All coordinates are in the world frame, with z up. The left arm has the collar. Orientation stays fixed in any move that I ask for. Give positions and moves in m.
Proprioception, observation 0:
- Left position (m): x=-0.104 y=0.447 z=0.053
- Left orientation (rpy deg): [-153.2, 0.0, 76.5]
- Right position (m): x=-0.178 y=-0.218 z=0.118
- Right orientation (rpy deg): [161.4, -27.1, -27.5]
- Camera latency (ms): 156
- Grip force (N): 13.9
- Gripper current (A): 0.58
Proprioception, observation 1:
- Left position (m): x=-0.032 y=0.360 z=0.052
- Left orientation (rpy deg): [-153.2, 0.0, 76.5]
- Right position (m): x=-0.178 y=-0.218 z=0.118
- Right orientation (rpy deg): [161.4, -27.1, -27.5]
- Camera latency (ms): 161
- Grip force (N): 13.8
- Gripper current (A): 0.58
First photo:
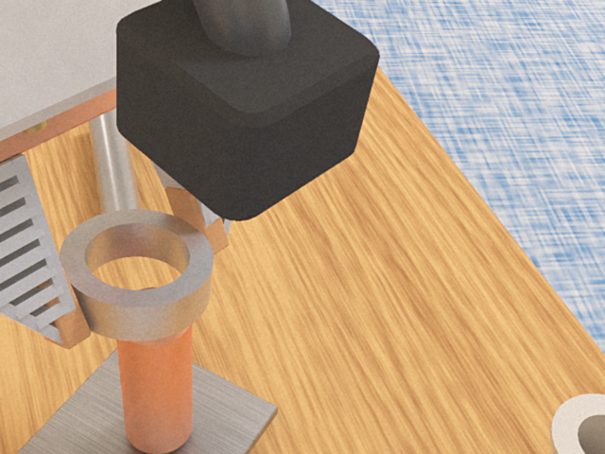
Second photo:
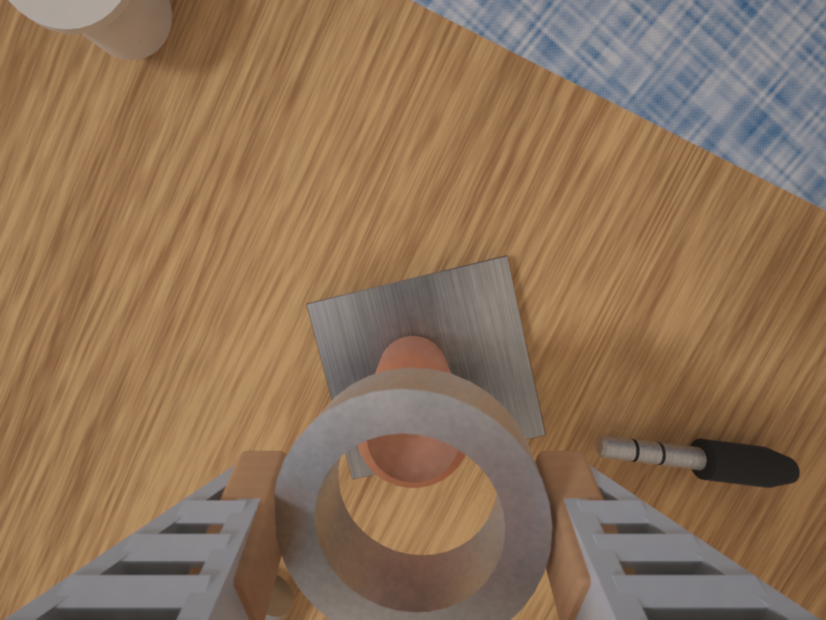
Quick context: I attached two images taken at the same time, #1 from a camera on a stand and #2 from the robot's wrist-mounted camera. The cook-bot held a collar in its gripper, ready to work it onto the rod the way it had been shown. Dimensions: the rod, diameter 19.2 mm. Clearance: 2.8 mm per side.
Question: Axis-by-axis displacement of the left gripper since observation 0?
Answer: x=0.072 y=-0.087 z=-0.001
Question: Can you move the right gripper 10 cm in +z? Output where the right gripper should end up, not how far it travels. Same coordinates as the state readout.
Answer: x=-0.178 y=-0.218 z=0.218
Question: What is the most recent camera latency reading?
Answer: 161 ms
